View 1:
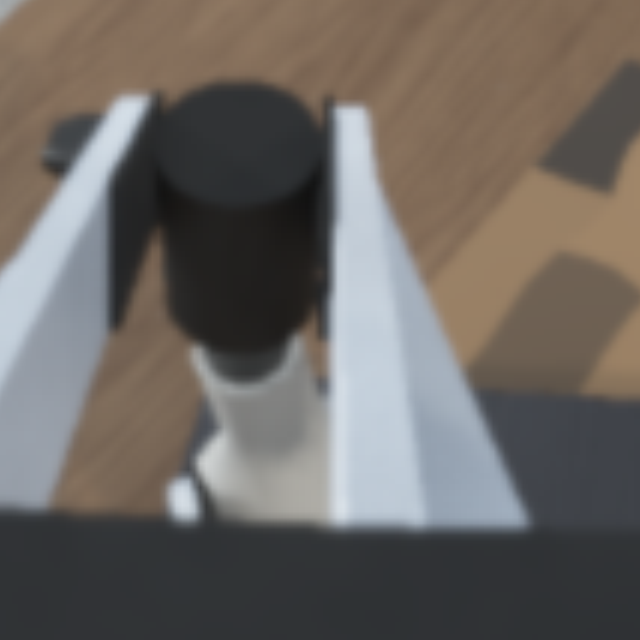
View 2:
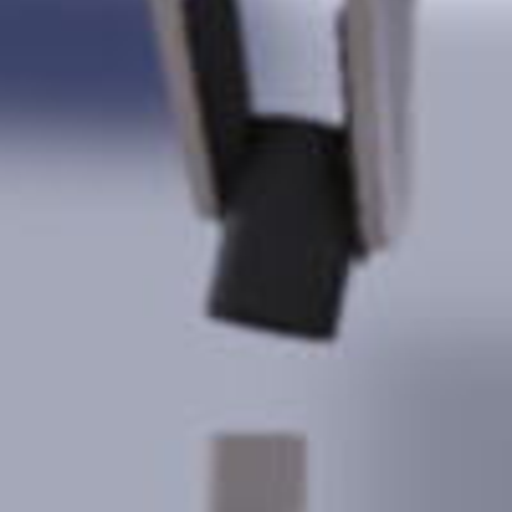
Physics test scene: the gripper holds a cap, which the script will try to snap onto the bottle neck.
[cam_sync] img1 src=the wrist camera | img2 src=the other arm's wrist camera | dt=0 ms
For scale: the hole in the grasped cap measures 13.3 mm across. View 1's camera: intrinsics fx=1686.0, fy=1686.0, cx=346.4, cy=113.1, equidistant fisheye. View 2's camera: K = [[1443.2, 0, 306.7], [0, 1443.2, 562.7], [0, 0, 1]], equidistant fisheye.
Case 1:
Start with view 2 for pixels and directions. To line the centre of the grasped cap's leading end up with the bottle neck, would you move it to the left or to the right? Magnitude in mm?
1.3 mm left
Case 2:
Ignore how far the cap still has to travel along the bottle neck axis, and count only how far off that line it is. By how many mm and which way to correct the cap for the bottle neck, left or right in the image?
1.3 mm left
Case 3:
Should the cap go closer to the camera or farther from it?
Farther
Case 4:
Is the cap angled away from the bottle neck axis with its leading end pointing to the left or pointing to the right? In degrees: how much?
10 deg left
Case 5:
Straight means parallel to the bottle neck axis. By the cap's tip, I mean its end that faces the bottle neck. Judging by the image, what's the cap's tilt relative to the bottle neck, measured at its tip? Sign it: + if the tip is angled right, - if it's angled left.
-10°
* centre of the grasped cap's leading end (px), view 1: (240, 295)
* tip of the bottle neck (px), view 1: (247, 347)
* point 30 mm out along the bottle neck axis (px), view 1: (190, 181)
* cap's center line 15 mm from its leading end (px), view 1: (239, 205)
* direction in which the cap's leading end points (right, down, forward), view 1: [-0.04, 0.68, 0.73]
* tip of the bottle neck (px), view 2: (256, 433)
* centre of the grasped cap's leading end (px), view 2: (269, 329)
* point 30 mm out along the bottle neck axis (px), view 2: (262, 189)
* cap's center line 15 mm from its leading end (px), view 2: (295, 208)
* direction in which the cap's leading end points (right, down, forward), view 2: [-0.20, 0.98, 0.06]
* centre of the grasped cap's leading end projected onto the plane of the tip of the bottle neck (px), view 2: (266, 433)
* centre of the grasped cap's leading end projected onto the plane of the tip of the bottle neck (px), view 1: (262, 358)
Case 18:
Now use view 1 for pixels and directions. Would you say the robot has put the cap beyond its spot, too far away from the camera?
No
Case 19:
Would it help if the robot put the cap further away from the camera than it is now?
Yes
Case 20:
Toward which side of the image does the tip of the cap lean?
Left
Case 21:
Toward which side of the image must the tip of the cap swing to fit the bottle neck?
Right
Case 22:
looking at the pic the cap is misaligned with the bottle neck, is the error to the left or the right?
to the right
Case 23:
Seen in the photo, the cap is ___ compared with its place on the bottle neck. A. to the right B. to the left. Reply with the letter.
A
